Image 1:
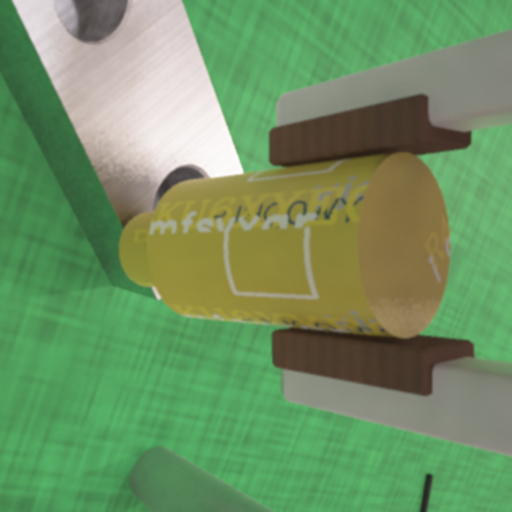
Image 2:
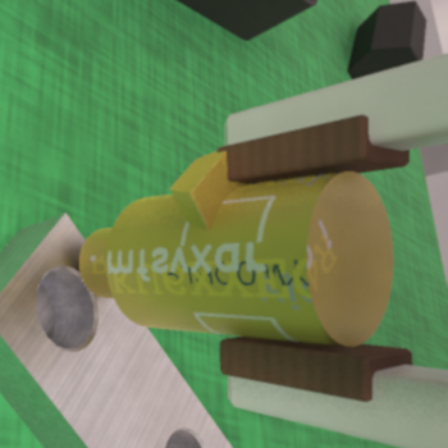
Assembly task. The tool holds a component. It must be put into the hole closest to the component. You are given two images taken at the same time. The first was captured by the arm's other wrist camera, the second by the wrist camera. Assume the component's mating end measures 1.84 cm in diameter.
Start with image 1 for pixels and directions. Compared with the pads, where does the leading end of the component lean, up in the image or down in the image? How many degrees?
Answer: 0 degrees

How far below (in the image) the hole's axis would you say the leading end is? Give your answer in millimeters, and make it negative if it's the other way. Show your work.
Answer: Leading end at (144, 249), hole at (184, 206)
Gap along the axis ≈ 1.8 mm
Pushed straight in, it lands at (139, 248)
Its miss has a component of 48.4 px down in the image
Scale that way ≈ 3.92 px/mm
Offset = 48.4 / 3.92 = 12.3 mm
Answer: 12.3

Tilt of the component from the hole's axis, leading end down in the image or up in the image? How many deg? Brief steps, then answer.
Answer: Leading end at (144, 249)
30 mm back along its center line: (276, 247)
If it were straight, that would be at (269, 275)
The difference has a component of 28.5 px up in the image
At about 5.22 px/mm, that's 28.5 / 5.22 = 5.5 mm
Its rear end leans asin(5.5 / 30) = 11° that way, so its leading end points down in the image
Answer: down, 11 degrees

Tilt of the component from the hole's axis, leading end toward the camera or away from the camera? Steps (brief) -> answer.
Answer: If it were straight, the component would be seen about 47° from end-on
It's seen about 50° from end-on
Its rear end leans 50 - 47 = 3° away from the camera, so its leading end points toward the camera
Answer: toward

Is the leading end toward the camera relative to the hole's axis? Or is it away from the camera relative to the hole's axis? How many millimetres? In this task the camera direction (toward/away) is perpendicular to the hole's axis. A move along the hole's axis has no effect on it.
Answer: toward, 12.5 mm
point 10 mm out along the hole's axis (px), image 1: (221, 209)
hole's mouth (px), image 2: (68, 308)
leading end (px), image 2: (103, 263)
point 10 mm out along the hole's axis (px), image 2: (103, 303)
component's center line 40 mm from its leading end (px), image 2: (289, 260)
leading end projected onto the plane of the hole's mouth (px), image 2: (97, 264)
